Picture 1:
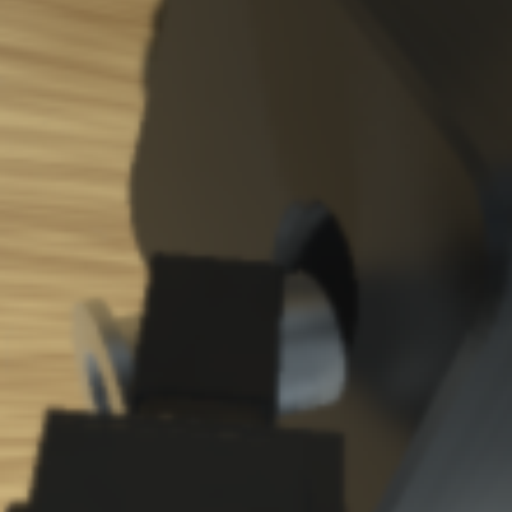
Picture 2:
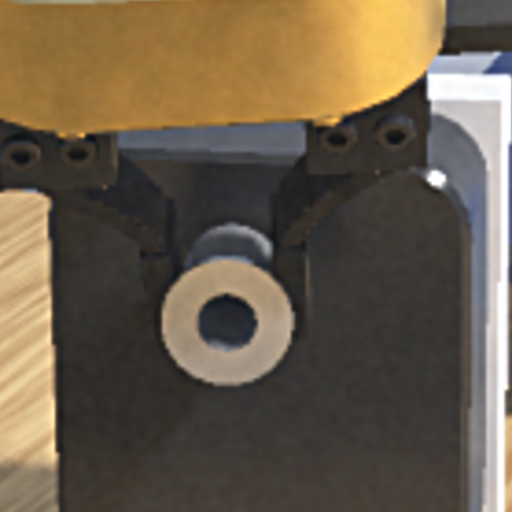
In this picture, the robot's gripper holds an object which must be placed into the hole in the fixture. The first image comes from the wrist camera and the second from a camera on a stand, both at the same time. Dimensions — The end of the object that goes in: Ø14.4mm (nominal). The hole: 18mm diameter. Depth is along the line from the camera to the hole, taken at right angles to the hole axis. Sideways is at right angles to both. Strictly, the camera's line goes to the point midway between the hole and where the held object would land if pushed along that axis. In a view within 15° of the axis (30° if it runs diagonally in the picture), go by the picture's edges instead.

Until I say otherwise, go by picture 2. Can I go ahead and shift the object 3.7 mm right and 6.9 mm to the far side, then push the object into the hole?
No. Tilt the object's back end 7° left and 4° to the far side, pivoting on its tip. Then make that move, and guide it straight in.
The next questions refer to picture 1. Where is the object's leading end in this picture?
(313, 338)
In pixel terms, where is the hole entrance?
(312, 285)
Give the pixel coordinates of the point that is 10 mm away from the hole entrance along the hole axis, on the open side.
(232, 295)
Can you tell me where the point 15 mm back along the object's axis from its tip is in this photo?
(183, 372)
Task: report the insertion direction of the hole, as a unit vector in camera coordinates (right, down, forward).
[0.87, -0.14, 0.48]
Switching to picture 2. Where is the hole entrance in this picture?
(238, 308)
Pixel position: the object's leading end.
(232, 268)
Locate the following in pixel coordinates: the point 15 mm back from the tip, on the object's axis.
(229, 301)
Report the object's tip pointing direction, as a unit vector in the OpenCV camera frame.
[0.01, -0.28, 0.96]
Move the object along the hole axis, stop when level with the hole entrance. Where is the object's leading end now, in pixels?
(236, 261)
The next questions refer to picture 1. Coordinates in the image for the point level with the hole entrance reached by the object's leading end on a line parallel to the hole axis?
(342, 333)
